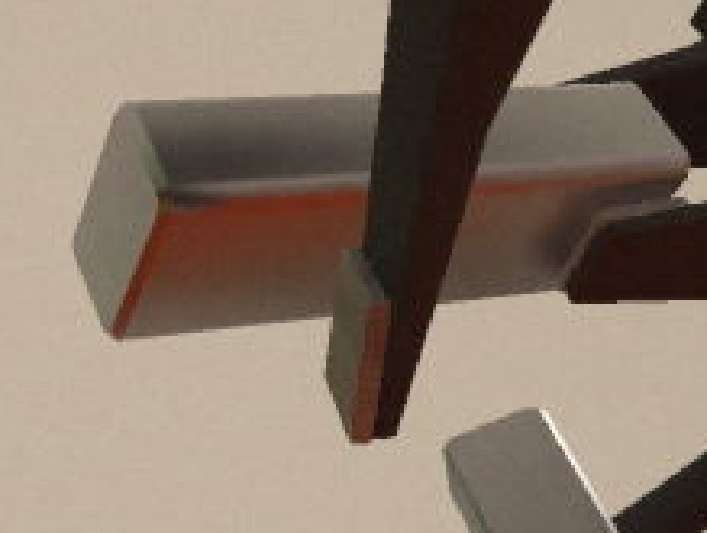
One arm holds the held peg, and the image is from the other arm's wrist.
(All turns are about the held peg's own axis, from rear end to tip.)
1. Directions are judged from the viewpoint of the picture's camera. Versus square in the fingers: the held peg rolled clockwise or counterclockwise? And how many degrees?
clockwise, 3°
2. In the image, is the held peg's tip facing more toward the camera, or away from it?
toward
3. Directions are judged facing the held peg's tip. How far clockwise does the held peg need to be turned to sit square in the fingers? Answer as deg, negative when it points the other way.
-3
